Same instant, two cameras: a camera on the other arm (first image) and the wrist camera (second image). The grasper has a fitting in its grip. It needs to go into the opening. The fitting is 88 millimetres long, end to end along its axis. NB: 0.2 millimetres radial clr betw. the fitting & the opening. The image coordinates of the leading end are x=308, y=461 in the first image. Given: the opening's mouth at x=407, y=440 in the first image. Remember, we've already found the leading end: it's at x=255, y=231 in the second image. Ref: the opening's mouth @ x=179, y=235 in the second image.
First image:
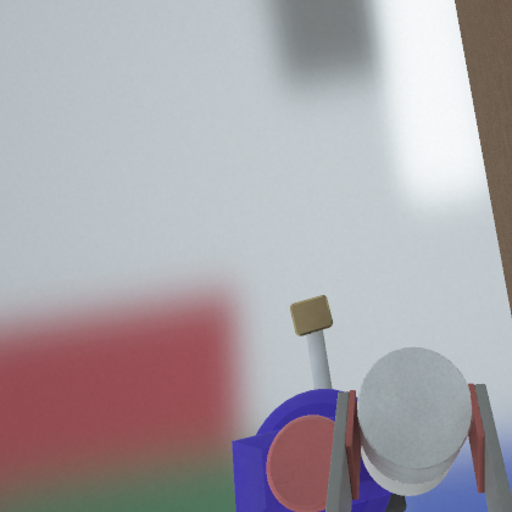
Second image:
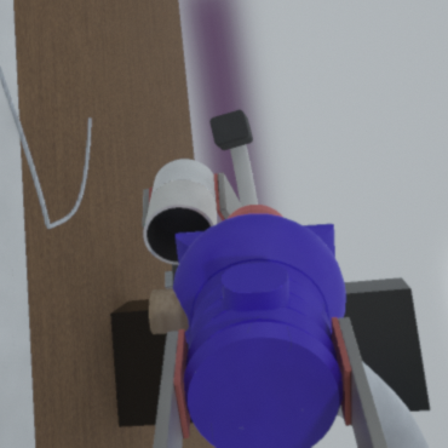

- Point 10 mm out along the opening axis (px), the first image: x=406, y=447
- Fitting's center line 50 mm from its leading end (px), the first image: x=321, y=469
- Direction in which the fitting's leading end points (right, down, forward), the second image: [0.02, -0.26, 0.97]
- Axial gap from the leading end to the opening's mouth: 4.0 mm
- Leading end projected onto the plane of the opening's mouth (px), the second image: x=255, y=225
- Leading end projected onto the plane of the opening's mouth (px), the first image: x=307, y=458

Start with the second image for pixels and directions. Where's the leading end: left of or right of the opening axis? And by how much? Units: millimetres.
Right, 31.9 mm

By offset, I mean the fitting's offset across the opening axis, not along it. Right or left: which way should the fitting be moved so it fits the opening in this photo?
left

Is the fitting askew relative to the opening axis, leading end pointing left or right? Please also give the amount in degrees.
Right, 2.5 degrees

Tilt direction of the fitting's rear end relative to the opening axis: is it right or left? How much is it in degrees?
Left, 2.5 degrees

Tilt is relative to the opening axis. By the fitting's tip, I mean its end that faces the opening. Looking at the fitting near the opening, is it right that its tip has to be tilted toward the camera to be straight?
Yes

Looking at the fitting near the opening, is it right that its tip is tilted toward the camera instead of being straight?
No

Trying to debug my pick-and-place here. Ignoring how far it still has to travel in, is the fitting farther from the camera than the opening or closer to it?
Closer

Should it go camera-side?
No.

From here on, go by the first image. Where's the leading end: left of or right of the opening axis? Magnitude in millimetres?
Left, 31.8 mm

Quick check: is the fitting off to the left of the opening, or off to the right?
It's off to the left.
